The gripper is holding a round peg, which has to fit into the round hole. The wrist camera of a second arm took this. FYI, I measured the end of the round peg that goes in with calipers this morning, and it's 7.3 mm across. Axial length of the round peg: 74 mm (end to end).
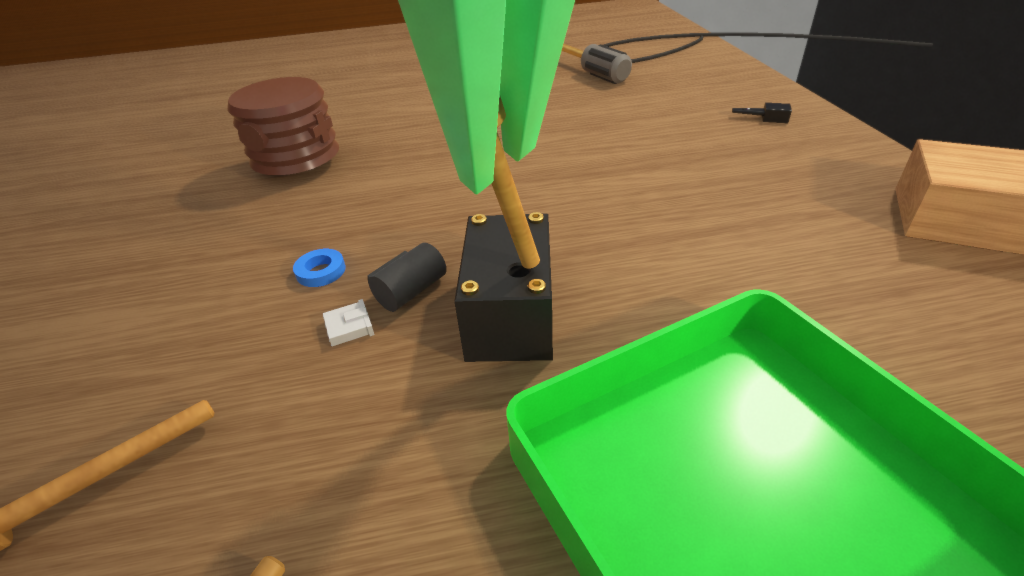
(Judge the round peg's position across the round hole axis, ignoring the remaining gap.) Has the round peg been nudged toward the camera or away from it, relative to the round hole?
Away from it
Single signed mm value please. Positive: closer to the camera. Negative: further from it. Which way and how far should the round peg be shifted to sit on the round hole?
1.2
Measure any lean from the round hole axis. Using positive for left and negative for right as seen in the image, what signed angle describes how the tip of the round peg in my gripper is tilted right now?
-11.8°
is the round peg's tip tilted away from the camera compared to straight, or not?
yes
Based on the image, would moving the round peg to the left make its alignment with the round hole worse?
No
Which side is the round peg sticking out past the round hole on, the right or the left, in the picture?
right
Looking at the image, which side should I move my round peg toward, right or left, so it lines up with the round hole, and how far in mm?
Left, 5.0 mm
